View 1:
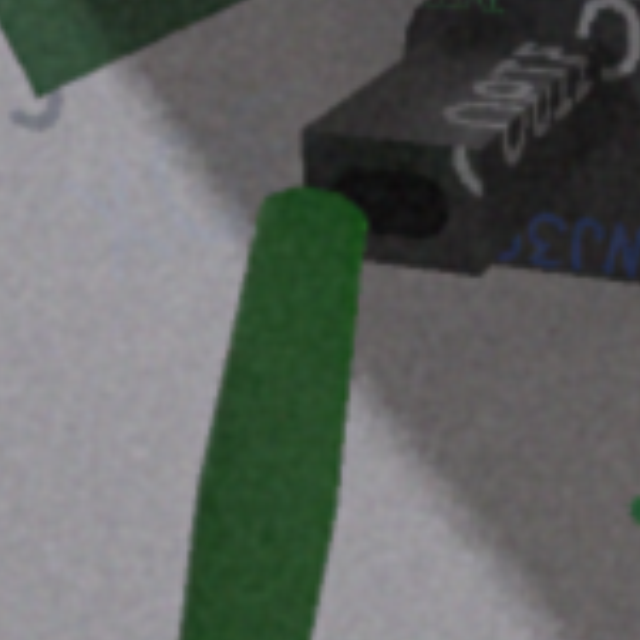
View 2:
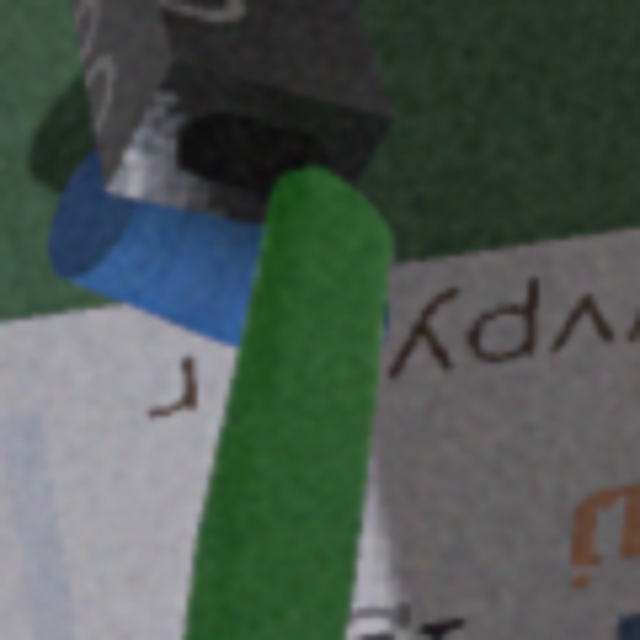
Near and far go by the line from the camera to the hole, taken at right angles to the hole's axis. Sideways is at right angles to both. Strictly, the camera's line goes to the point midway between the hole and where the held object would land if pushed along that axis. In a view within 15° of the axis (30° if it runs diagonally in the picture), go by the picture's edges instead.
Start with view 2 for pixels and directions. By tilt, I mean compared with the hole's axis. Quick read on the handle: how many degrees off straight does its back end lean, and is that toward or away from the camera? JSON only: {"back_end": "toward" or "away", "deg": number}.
{"back_end": "toward", "deg": 17}

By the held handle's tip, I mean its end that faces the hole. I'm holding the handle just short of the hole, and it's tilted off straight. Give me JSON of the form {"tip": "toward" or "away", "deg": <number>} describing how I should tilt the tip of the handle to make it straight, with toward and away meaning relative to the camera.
{"tip": "toward", "deg": 17}

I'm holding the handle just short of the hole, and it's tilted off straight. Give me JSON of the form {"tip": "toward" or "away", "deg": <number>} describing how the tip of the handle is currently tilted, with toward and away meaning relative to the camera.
{"tip": "away", "deg": 17}

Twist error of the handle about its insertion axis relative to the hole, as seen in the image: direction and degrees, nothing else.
clockwise 14°

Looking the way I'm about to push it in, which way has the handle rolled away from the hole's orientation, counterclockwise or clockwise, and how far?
Clockwise, 14°.

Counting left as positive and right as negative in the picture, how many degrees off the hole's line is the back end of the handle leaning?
12°

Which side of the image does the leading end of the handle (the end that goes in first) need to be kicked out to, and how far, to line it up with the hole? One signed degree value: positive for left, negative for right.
12°

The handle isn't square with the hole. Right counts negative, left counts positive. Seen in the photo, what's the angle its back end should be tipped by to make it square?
-12°

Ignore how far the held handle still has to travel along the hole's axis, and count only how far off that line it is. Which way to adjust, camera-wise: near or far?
Near.

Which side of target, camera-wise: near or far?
Far.

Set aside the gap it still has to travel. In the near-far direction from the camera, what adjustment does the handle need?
Move it nearer the camera.

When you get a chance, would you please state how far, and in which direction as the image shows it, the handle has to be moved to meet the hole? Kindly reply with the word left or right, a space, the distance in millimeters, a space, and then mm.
left 5.8 mm

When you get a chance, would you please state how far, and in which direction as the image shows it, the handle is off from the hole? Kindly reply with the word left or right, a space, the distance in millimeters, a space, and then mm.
right 5.8 mm
